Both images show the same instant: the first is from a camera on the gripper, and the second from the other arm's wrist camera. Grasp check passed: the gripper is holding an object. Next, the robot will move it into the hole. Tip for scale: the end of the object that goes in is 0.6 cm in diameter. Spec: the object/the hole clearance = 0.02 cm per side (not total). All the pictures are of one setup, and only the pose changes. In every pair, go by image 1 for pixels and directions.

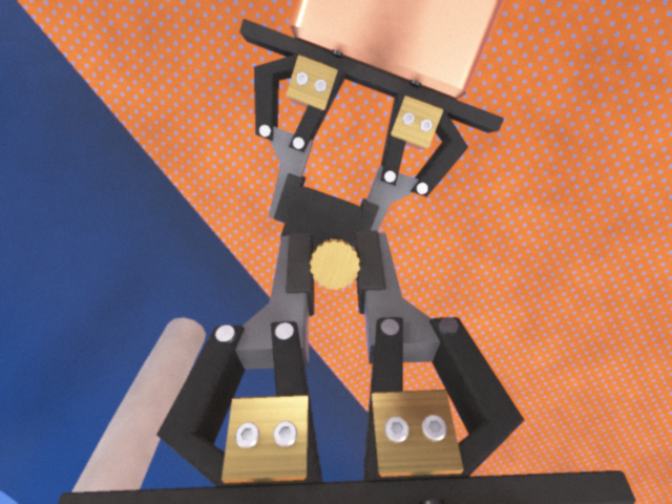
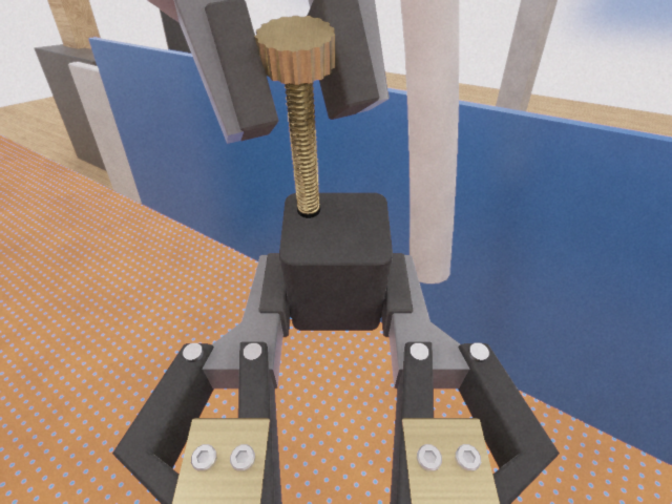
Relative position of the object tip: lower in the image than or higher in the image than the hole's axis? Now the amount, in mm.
0 mm
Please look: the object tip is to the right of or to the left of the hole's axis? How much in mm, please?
0 mm
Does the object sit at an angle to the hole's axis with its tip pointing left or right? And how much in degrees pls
0 degrees
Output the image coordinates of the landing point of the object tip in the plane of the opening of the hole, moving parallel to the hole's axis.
(334, 245)
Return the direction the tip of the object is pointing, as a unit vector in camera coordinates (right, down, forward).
[-0.01, -0.14, 0.99]

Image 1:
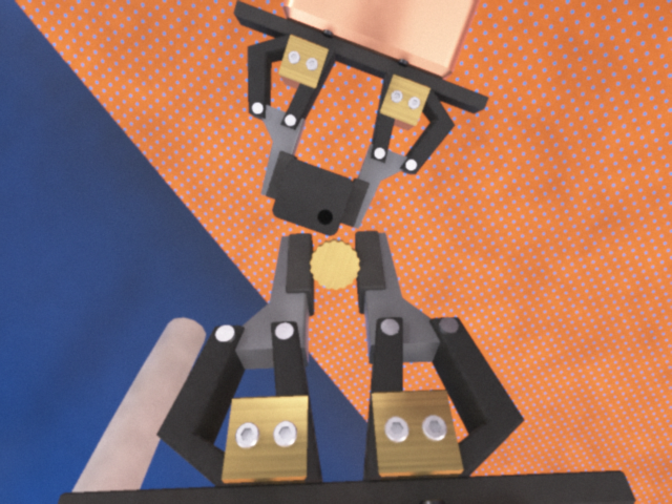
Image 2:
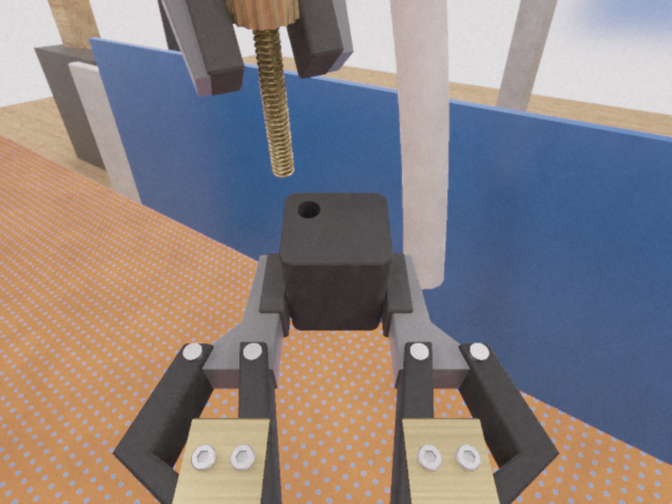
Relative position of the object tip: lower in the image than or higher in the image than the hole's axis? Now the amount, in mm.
11 mm lower
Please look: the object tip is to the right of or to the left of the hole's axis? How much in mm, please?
4 mm right
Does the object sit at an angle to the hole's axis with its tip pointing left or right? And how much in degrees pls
1 degree right
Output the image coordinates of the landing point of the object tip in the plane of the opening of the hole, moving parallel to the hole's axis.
(333, 244)
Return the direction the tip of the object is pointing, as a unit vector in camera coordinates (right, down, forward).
[-0.01, -0.14, 0.99]

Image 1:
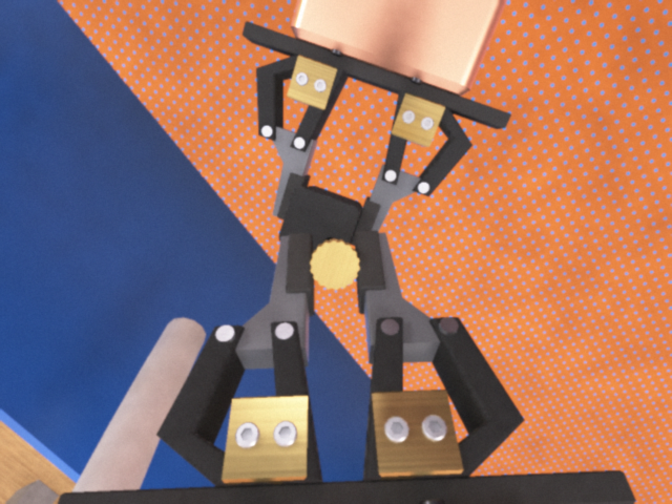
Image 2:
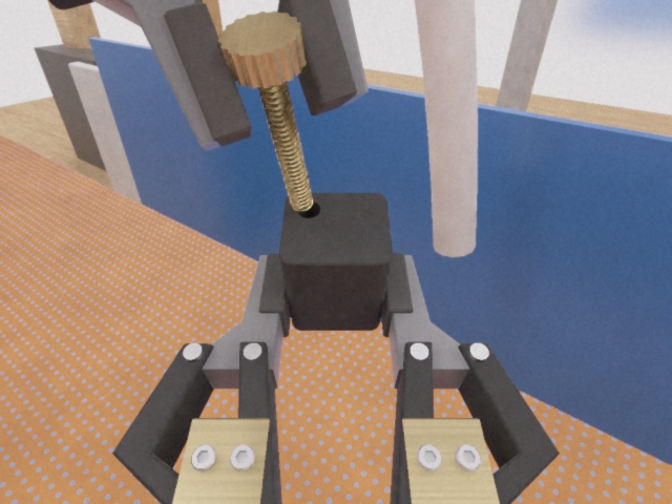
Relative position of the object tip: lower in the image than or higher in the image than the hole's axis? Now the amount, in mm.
0 mm
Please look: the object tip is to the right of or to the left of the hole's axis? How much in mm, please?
2 mm right
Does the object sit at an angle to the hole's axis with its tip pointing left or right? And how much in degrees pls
6 degrees left
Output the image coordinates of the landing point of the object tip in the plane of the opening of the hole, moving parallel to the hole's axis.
(334, 244)
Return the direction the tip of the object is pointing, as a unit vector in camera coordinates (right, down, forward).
[-0.01, -0.14, 0.99]

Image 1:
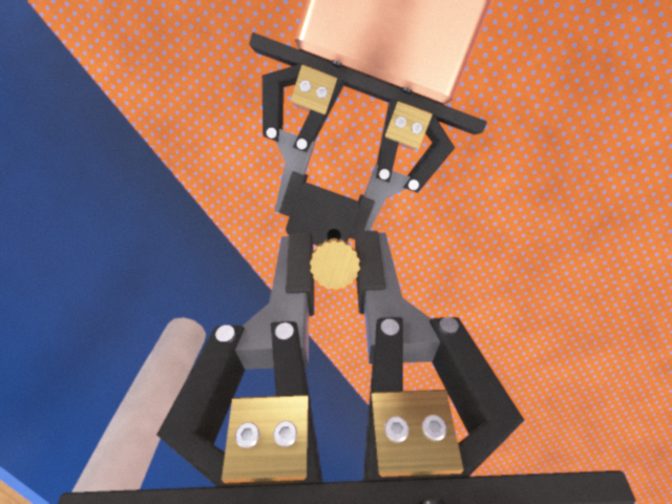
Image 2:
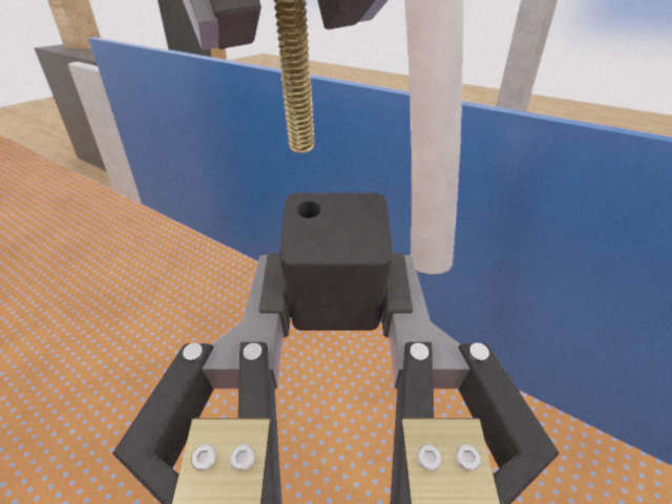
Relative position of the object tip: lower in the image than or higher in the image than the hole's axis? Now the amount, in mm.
2 mm lower
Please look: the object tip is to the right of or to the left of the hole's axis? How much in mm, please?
0 mm
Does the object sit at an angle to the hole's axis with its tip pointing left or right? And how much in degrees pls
0 degrees
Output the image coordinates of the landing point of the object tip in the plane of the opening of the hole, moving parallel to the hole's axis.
(333, 239)
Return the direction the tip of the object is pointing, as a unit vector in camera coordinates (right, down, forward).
[-0.01, -0.14, 0.99]
